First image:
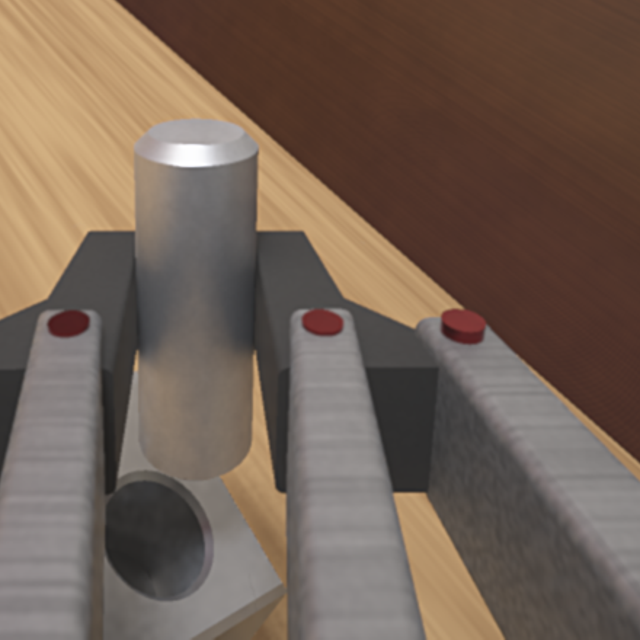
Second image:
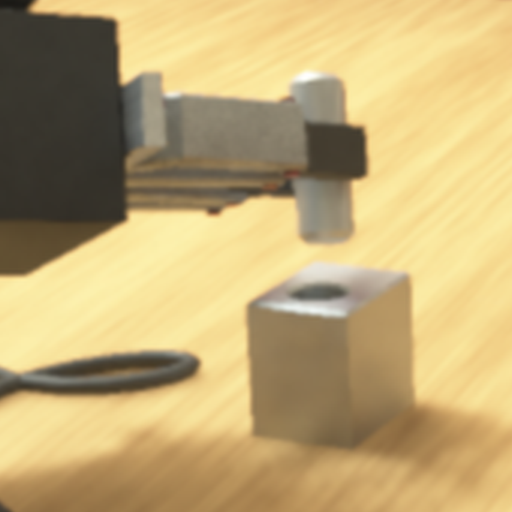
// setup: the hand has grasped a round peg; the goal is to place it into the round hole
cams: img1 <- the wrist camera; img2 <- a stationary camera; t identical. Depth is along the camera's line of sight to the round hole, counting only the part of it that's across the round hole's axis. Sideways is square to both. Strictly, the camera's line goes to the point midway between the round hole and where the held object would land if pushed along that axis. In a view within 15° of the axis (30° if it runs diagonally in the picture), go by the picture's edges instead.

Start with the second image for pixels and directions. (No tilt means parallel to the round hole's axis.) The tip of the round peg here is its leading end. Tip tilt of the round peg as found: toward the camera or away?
As found, the tip is tilted 26° toward the camera.
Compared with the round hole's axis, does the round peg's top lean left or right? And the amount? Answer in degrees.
1° left
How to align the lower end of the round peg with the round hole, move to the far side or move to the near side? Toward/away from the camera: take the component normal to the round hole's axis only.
near side
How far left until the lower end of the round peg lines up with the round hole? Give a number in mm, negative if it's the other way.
3.1
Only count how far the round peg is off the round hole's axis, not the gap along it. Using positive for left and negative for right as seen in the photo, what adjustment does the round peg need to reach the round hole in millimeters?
+3.1 mm
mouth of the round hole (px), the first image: (157, 530)
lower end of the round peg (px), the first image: (195, 446)
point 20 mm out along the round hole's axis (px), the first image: (211, 444)
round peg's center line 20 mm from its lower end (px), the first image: (195, 327)
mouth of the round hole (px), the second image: (318, 291)
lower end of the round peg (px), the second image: (327, 241)
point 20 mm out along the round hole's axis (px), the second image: (315, 226)
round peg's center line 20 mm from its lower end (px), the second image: (322, 175)
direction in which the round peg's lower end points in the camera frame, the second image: [0.08, 0.98, -0.16]
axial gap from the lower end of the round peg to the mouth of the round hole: 14.7 mm
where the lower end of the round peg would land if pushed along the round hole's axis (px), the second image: (328, 289)
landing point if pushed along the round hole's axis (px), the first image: (157, 507)
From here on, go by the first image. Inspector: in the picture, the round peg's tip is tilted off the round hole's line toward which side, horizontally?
Right
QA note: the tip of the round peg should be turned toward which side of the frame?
Left
